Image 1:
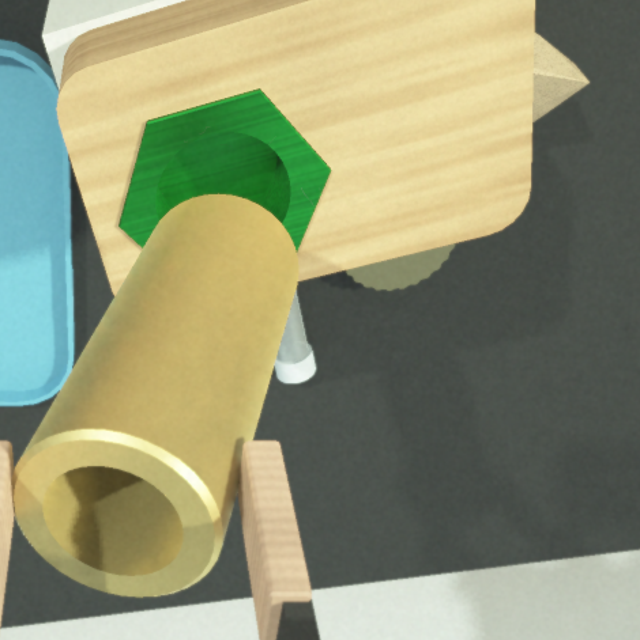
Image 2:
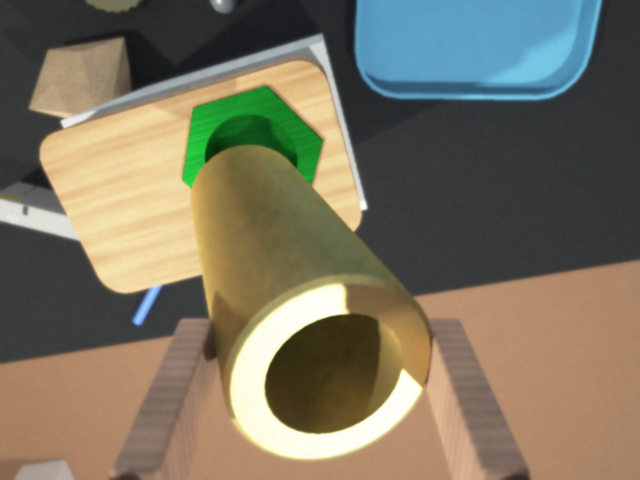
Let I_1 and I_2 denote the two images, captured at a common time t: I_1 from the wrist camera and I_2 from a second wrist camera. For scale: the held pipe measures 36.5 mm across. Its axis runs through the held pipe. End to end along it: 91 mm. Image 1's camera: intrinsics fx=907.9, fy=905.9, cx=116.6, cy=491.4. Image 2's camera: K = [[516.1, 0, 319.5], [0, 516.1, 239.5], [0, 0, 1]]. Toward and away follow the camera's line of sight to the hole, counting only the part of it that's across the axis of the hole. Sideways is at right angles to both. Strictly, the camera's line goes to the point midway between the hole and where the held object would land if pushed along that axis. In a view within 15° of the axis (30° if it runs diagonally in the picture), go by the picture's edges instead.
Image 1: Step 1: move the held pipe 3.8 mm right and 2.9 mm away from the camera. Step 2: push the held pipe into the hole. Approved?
Not yet. Swing the held pipe's tail end 16° right and 4° away from the camera, pivoting on its tip. Then make that move, and slide it straight in.
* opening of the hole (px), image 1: [222, 199]
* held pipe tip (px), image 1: [220, 269]
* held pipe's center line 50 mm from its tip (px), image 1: [171, 385]
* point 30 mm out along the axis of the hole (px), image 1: [233, 250]
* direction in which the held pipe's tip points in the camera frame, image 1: [0.28, -0.64, 0.72]
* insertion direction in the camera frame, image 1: [0.00, -0.66, 0.75]
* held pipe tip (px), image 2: [248, 201]
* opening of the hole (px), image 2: [251, 161]
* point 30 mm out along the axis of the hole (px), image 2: [240, 183]
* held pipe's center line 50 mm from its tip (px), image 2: [282, 268]
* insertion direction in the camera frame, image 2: [0.00, -0.39, 0.92]
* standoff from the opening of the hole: 42.9 mm
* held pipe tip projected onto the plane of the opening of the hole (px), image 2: [262, 166]
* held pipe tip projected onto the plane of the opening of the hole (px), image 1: [207, 193]

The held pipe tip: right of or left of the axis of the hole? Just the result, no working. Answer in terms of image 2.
right

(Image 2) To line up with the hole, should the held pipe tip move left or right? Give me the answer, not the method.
left
